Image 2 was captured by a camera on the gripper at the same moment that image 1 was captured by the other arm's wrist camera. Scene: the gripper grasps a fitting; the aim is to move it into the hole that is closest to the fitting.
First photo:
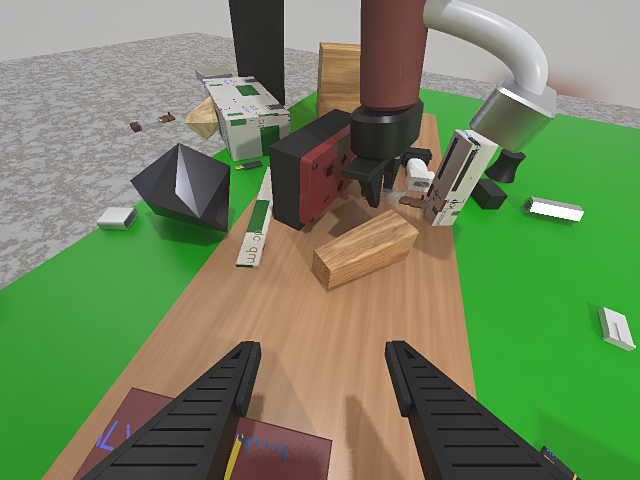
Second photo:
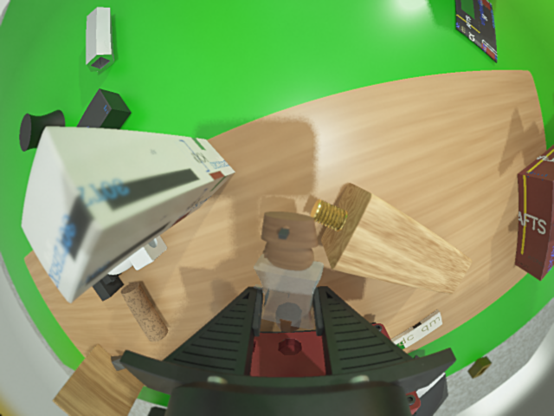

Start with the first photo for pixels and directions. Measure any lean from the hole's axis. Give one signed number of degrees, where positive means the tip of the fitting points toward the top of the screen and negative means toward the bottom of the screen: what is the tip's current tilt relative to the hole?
-7
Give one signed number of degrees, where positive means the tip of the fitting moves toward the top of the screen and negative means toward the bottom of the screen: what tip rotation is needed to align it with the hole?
7
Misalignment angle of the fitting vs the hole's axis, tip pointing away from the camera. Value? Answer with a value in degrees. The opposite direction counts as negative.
8
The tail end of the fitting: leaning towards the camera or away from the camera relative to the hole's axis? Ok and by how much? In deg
Towards, 8°
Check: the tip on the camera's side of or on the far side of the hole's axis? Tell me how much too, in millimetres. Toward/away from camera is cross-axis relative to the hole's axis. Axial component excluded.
Camera's side, 3.4 mm
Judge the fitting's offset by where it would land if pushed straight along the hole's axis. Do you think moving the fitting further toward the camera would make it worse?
Yes
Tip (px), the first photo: [363, 190]
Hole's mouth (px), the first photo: [340, 186]
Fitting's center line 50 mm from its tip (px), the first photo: [416, 202]
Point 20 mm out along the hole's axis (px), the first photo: [358, 193]
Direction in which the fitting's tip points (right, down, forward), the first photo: [-0.83, -0.30, 0.47]
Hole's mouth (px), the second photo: [290, 346]
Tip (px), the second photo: [288, 323]
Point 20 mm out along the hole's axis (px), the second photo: [288, 322]
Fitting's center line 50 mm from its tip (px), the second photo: [288, 235]
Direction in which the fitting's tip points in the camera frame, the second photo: [0.01, 0.92, 0.40]
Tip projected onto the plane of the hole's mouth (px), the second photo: [290, 353]
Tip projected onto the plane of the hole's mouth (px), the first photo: [340, 181]
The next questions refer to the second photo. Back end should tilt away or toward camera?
away
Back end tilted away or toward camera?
toward
